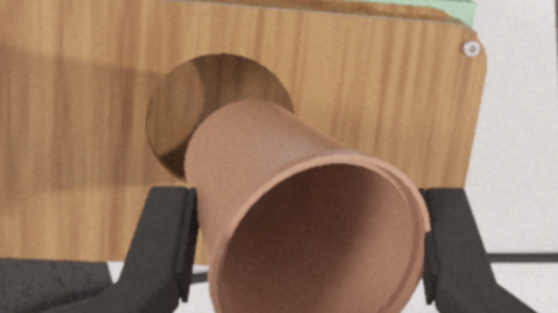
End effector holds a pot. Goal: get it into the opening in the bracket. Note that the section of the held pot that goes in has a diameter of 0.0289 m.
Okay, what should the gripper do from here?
Swing the pot's tail end 16° to the left, pivoting on its tip. Move the pot 5.9 mm to the left. Then guide it straight in.
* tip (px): [246, 158]
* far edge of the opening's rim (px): [223, 191]
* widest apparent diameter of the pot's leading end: 126 px
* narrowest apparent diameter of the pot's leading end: 109 px
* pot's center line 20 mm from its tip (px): [275, 197]
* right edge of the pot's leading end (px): [305, 149]
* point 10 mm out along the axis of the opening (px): [220, 140]
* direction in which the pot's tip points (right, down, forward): [-0.36, -0.28, 0.89]
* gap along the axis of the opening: 15.7 mm
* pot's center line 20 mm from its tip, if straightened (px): [249, 199]
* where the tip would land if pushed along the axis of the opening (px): [245, 132]
